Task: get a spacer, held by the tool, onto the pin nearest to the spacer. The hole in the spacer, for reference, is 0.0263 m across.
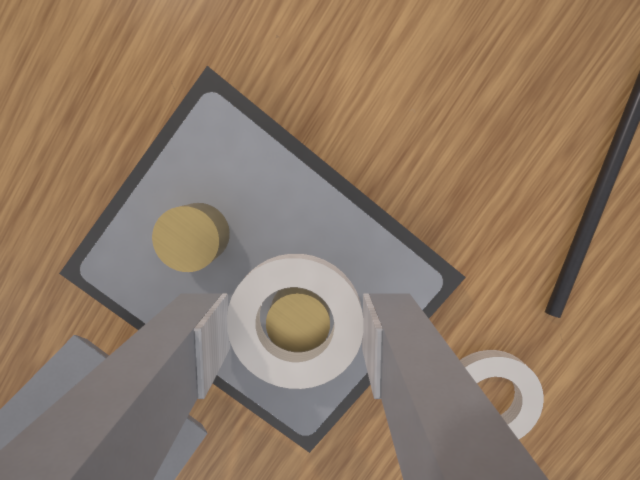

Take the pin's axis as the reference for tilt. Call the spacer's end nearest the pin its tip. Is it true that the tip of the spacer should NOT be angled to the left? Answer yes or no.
no
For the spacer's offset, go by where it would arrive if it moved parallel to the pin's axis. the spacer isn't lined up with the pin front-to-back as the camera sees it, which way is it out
forward, toward the camera
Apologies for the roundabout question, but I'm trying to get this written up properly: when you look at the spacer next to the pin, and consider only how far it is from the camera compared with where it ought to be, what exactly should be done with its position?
Move it farther from the camera
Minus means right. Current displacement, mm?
0.7 mm
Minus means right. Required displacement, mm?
-0.7 mm
